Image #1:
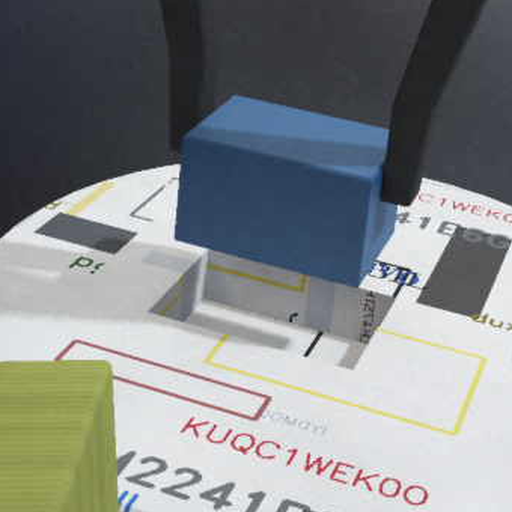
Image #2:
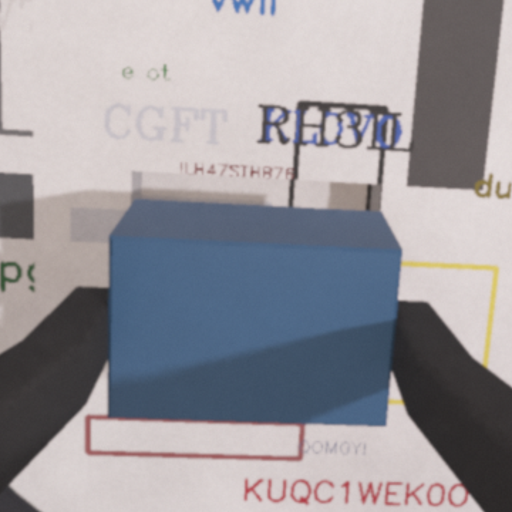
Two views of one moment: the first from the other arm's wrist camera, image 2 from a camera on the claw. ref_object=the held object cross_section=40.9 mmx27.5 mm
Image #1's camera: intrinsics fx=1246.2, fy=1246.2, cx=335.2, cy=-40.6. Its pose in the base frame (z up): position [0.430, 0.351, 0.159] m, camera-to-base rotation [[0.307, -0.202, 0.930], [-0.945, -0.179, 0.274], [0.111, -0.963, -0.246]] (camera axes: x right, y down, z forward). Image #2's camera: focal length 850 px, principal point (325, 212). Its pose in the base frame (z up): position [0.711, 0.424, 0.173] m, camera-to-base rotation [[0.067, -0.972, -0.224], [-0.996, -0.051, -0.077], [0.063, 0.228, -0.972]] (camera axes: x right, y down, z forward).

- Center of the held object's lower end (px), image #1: (286, 237)
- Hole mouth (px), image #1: (275, 304)
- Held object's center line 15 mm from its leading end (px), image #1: (293, 173)
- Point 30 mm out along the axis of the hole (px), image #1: (289, 178)
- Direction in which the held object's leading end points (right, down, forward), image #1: [-0.11, 0.96, 0.25]
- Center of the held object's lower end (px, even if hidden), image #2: (255, 282)
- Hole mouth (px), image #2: (253, 262)
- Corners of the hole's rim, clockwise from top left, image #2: (131, 170), (381, 184), (367, 347), (128, 338)
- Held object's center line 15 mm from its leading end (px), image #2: (254, 313)
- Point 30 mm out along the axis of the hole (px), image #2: (250, 317)
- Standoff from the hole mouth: 16 mm
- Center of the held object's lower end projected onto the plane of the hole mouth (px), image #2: (257, 257)
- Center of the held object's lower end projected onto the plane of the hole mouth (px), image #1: (279, 302)
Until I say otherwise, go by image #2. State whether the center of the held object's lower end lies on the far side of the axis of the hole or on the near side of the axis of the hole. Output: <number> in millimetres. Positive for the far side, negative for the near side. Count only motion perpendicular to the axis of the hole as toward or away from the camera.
-1
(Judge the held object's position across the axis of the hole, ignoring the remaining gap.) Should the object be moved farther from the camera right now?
Yes
